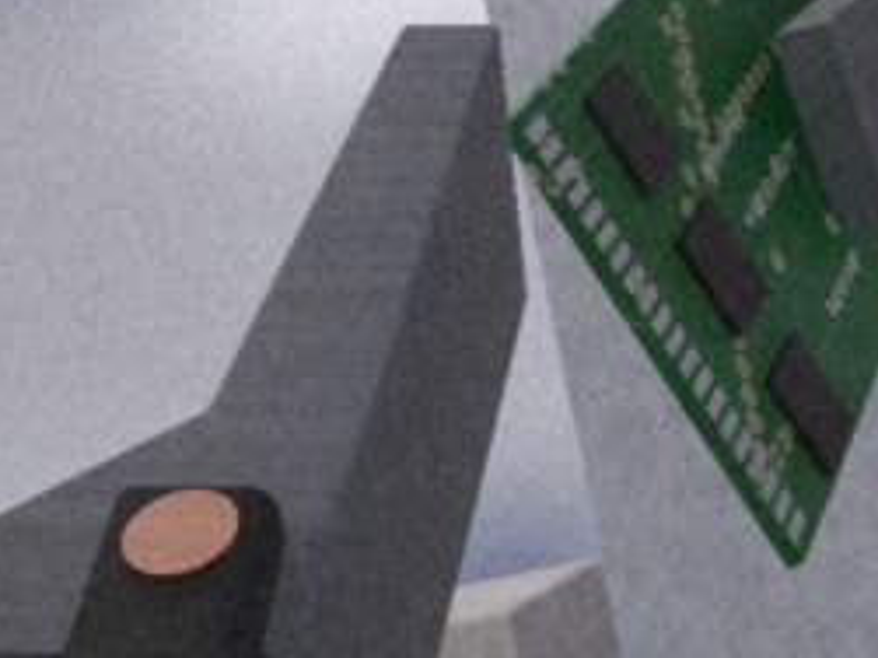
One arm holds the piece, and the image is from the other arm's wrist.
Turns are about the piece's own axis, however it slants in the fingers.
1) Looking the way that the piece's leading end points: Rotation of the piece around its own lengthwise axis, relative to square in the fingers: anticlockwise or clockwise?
Clockwise
